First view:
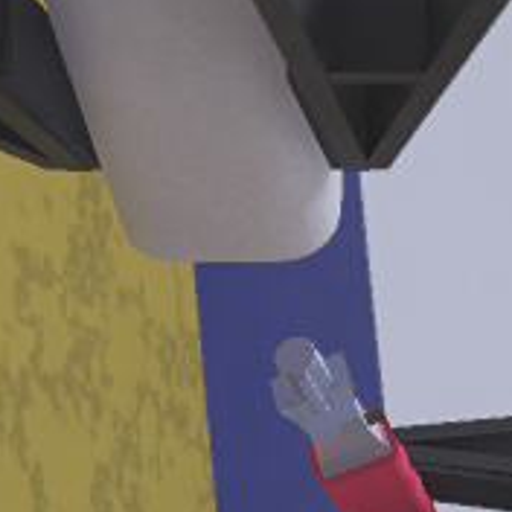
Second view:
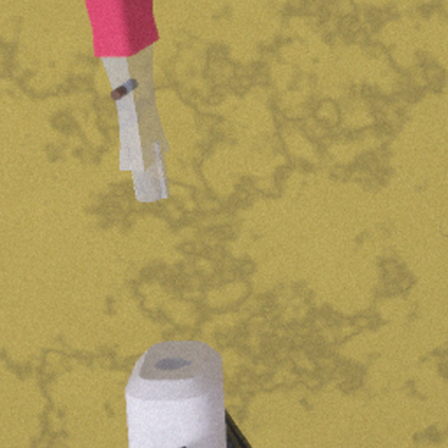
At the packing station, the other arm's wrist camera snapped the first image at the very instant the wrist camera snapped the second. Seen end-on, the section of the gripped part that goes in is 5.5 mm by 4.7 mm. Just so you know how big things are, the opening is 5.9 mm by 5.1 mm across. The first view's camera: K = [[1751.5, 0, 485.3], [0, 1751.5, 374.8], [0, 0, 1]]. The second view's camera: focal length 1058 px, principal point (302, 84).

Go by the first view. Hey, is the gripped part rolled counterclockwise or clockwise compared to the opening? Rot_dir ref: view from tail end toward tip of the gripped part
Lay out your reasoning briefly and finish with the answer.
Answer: Across its tip, its midline runs from (274, 363) to (314, 347)
Matched to the opening, that would run from (273, 356) to (315, 353)
So it's rolled about 20° clockwise
Answer: Clockwise
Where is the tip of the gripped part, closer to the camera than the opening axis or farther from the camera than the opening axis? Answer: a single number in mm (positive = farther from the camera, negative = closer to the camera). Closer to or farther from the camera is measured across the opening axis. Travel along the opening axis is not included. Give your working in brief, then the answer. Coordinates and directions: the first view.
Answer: The first view: tip at (294, 355), opening at (253, 210)
The second view: tip at (151, 196), opening at (170, 363)
Let g be the gap along the axis, d the offset away from the first view's camera, and s the offset to the right in the first view
s ≈ 0.7 mm
In the first view it looks 16.3 mm out along the axis: 0.62 g - 0.78 d = 16.3
In the second view it looks 25.7 mm out along the axis: 0.92 g + 0.16 d - 0.35 s = 25.7
Solving: g = 28.0 mm, d = 1.3 mm
Answer: 1.3
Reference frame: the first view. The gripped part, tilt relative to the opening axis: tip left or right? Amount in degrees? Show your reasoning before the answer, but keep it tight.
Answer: Tip at (294, 355)
30 mm back along its center line: (365, 470)
If it were straight, that would be at (324, 485)
The difference has a component of 42.9 px right
At about 8.12 px/mm, that's 42.9 / 8.12 = 5.3 mm
Its tail end leans asin(5.3 / 30) = 10° that way, so its tip points left
Answer: Left, 10°
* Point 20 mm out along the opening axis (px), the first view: (280, 326)
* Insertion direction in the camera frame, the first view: [-0.03, -0.53, -0.85]
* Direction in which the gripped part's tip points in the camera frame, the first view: [-0.20, -0.47, -0.86]
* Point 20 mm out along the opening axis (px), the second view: (163, 243)
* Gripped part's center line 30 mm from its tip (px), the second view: (121, 11)
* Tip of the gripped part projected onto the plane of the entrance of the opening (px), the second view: (161, 364)
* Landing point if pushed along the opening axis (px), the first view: (258, 198)
